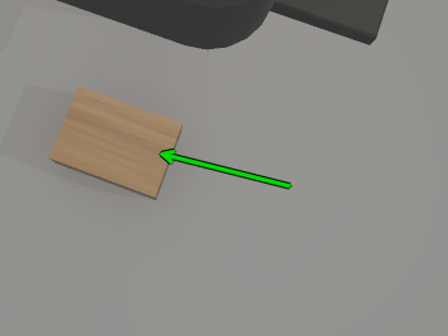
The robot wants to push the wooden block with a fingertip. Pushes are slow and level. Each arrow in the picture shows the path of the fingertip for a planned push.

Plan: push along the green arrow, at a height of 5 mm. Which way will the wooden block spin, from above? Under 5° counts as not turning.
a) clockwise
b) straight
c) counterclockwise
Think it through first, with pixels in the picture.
The push goes from (288, 185) to (162, 154).
In the picture, it goes mostly left.
The center of mass is at (117, 143).
The push's line passes through the center of mass.
Pushing left, through the center of mass, slides it with almost no turn.
Answer: b
